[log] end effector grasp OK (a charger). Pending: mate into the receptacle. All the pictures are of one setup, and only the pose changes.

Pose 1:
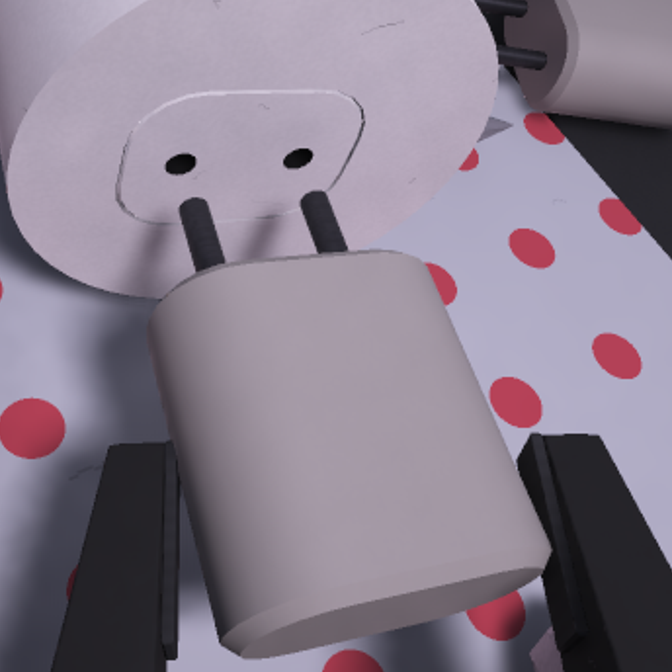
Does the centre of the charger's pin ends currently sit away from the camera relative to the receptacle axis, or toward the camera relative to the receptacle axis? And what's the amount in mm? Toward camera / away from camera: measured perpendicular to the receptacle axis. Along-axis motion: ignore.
0 mm
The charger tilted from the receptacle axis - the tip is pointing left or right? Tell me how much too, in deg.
0 deg
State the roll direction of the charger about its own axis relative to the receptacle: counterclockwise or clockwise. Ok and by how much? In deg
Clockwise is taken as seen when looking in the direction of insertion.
0 deg
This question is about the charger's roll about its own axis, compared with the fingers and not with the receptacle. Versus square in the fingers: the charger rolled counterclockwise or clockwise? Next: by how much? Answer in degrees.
Clockwise, 15 deg
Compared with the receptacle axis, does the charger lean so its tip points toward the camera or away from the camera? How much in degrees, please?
0 deg
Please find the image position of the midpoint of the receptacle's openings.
[240, 161]

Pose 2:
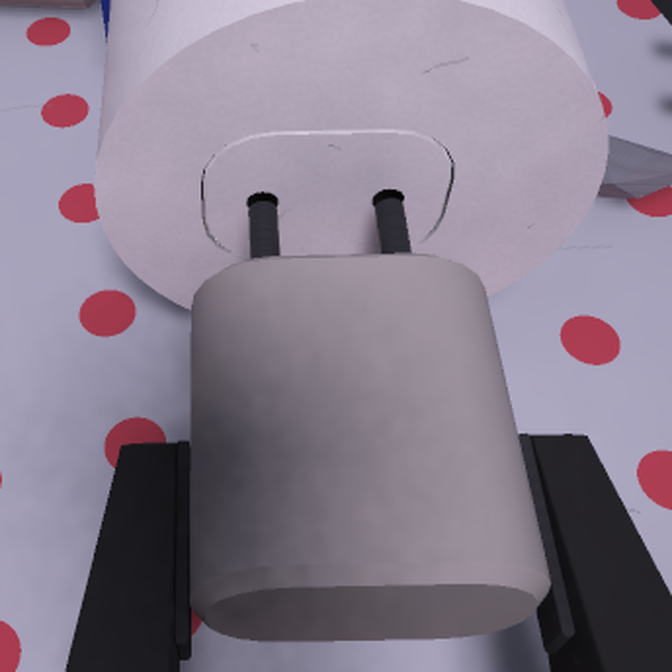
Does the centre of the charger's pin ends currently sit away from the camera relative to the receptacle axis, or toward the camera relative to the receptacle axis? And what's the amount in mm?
0 mm
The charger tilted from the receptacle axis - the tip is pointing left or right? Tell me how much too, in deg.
0 deg
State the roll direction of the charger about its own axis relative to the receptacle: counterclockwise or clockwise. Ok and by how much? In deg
0 deg
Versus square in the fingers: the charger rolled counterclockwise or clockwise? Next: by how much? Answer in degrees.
0 deg
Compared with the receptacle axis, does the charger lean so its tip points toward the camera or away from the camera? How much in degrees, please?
0 deg
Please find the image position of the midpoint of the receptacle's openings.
[325, 201]

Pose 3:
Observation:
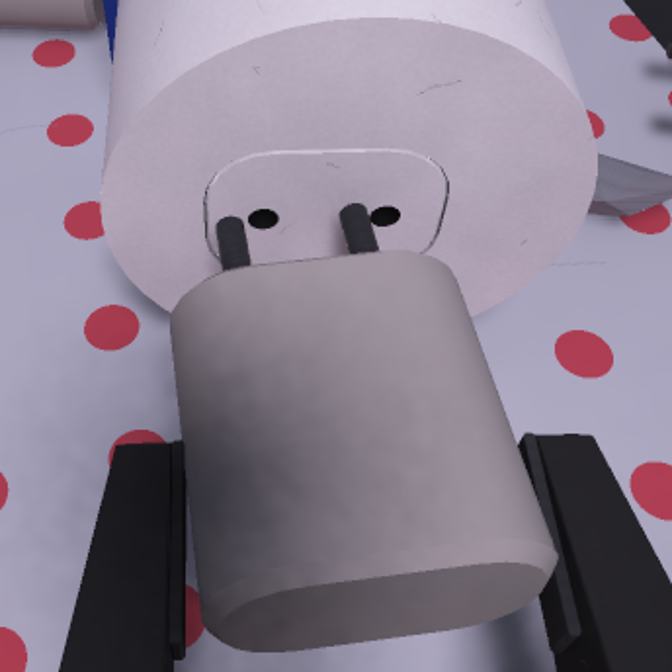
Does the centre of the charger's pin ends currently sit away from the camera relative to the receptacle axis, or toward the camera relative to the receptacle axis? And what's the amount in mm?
Toward, 3 mm
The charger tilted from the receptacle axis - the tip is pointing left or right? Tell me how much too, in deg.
Left, 6 deg
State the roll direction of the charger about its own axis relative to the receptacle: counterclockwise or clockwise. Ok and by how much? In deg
0 deg
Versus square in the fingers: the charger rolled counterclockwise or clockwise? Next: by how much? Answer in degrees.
0 deg
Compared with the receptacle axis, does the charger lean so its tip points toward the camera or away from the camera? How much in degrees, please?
Away, 1 deg
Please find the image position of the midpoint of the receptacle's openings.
[324, 217]

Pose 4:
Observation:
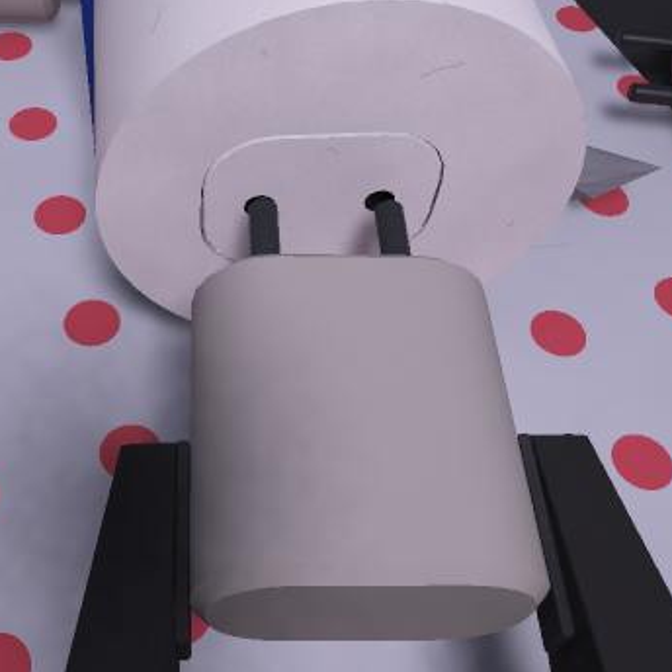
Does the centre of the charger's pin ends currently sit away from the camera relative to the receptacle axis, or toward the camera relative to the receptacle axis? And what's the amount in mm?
Toward, 3 mm
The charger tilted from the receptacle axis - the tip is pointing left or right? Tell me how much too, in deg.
Right, 5 deg
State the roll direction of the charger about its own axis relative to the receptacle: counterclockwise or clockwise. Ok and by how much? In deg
0 deg
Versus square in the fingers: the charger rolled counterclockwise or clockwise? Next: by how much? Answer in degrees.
Clockwise, 3 deg
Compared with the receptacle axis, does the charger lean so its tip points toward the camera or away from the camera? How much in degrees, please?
0 deg
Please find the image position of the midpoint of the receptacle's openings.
[319, 203]

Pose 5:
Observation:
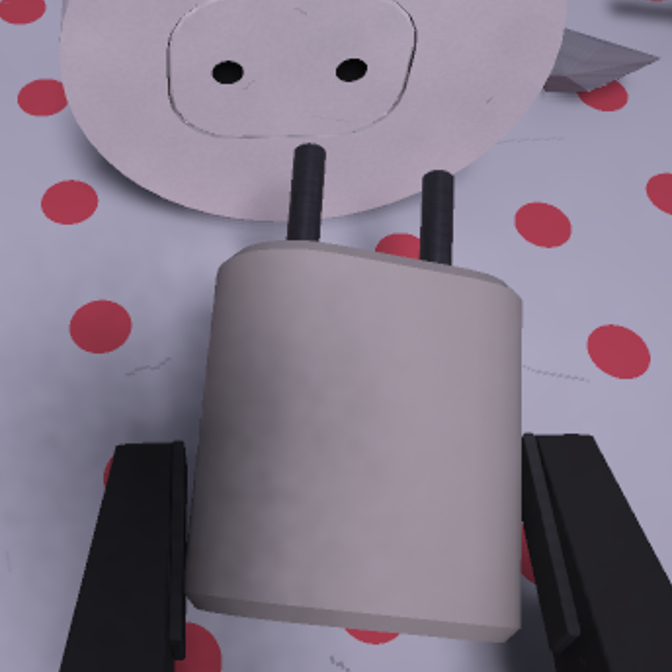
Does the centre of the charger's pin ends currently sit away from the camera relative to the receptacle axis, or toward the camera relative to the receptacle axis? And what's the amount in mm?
0 mm
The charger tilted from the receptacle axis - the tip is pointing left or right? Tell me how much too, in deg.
Right, 12 deg
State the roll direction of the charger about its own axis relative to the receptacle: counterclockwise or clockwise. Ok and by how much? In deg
Clockwise, 13 deg
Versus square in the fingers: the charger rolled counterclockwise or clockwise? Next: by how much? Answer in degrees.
Clockwise, 15 deg
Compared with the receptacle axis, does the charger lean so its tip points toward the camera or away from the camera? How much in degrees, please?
Toward, 14 deg
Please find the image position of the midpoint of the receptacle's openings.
[289, 71]

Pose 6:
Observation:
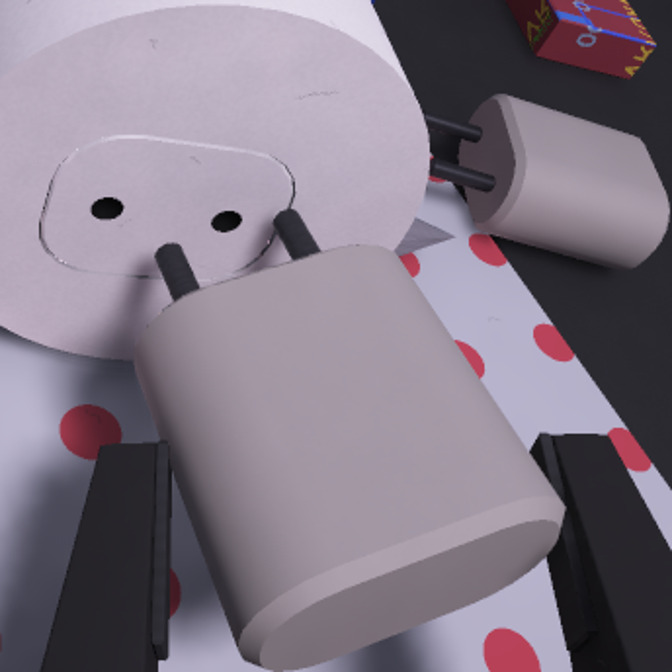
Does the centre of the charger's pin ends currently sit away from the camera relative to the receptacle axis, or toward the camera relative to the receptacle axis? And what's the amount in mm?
Away, 4 mm
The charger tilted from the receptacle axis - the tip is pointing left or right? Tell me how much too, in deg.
Left, 10 deg
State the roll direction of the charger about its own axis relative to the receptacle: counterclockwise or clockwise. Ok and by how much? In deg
Counterclockwise, 21 deg
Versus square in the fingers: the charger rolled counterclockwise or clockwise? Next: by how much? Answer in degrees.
Counterclockwise, 1 deg
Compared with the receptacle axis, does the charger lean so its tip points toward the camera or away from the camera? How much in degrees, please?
Away, 1 deg
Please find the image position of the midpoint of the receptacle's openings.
[168, 215]
